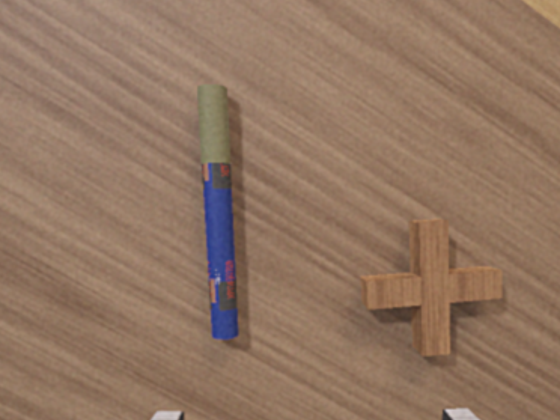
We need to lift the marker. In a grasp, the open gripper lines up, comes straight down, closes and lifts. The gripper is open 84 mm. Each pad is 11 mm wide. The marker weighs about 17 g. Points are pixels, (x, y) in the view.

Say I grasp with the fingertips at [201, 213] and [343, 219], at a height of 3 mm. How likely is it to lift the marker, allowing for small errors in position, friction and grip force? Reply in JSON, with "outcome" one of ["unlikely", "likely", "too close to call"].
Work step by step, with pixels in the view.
Way in: clear.
The fingers overlap it by 13 mm from their tips.
Width at the pads: 15 mm
Once gripped, the pads press on it head-on.
Weight: about 17 g
Center of mass: [219, 217], 2 mm horizontally from the middle of where it's gripped
The pads can hold that.
Answer: {"outcome": "likely"}
